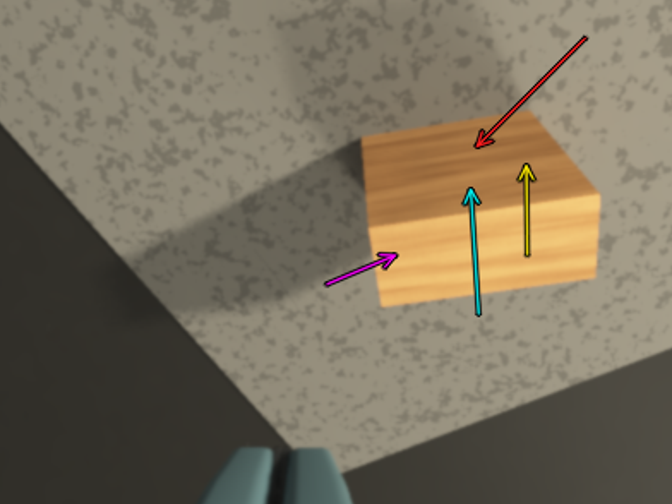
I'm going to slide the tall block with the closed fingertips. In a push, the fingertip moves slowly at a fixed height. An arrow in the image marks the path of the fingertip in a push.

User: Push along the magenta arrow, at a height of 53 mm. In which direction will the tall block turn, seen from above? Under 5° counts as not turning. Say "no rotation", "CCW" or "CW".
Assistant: no rotation

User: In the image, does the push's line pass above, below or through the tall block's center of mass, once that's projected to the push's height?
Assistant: Through it

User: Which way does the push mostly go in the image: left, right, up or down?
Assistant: right

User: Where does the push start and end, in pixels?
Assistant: From (326, 284) to (394, 255)
